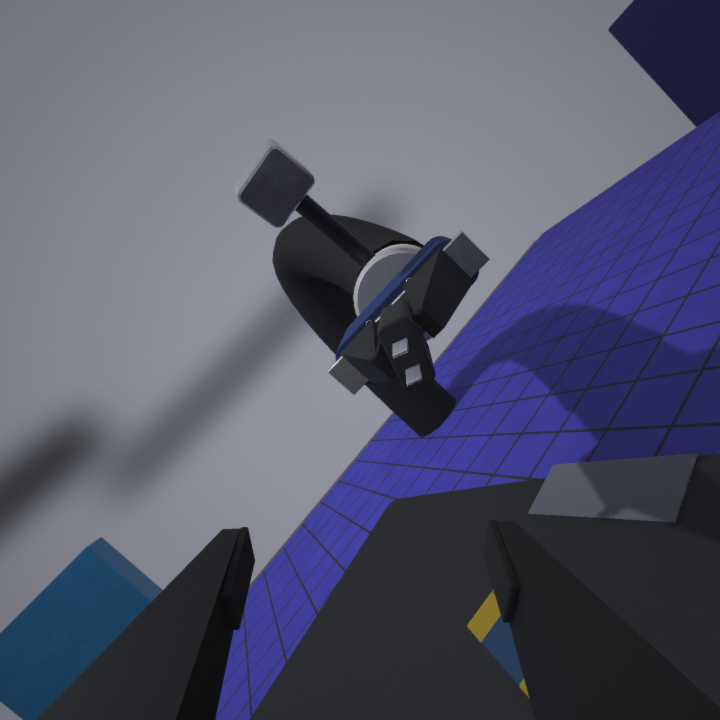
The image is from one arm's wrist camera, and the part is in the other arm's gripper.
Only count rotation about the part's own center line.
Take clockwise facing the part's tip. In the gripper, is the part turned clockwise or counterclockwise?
clockwise
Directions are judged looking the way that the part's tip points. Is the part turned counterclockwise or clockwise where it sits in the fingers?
counterclockwise
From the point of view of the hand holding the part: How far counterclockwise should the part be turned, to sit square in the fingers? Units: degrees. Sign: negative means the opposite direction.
-21
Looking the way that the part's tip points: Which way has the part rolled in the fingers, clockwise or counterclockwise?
counterclockwise
